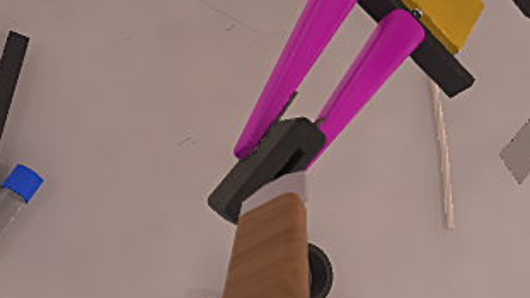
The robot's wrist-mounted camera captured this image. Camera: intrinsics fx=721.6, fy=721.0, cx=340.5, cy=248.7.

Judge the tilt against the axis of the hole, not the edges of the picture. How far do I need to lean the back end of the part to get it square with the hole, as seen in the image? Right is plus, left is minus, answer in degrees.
15°
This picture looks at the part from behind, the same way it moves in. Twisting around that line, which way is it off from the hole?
Clockwise.
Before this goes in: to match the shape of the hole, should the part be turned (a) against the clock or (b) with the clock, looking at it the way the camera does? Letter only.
a
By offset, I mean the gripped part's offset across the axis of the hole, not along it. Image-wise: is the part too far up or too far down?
Too far down
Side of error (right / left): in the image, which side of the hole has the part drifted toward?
Left
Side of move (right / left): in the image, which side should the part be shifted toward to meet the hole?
Right
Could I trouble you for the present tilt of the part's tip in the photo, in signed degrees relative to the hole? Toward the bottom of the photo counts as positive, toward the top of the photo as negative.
-16°
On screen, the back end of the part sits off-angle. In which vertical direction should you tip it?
Up
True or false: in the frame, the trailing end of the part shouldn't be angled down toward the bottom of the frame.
True
